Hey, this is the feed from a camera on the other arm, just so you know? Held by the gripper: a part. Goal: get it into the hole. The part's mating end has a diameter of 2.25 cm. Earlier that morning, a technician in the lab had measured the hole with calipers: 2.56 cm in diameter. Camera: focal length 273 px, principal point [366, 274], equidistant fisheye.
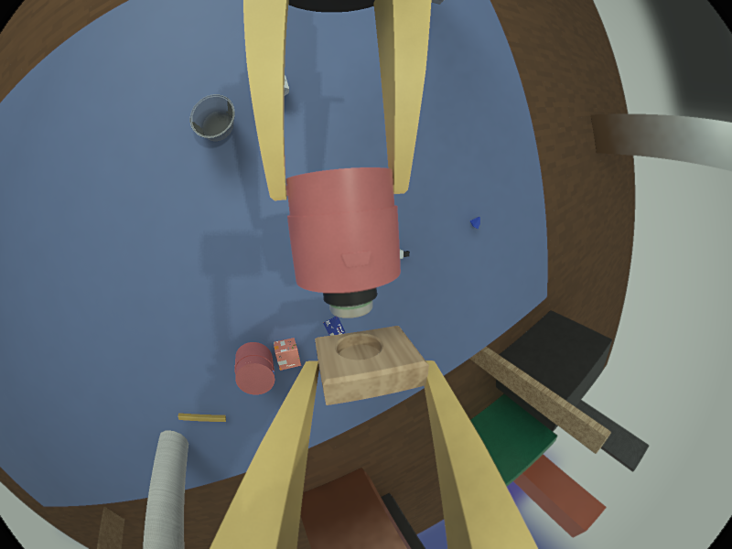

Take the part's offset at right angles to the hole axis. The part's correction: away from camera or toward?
Away from the camera.

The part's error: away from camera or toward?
Toward the camera.

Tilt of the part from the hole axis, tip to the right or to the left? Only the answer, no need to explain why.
Right

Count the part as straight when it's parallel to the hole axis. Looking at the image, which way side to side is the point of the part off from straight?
Right

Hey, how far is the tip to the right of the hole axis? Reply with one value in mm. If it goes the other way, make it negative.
-2.9

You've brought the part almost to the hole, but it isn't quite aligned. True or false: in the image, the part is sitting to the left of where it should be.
True
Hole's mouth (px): [359, 345]
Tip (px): [351, 309]
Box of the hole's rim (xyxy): [336, 334, 381, 358]
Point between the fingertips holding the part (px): [340, 195]
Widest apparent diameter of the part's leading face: 41 px
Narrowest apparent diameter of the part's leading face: 17 px
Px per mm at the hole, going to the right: 1.8
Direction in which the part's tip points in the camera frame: [0.08, 0.95, 0.29]
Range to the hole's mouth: 15.7 cm
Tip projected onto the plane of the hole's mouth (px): [354, 348]
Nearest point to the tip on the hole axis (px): [357, 306]
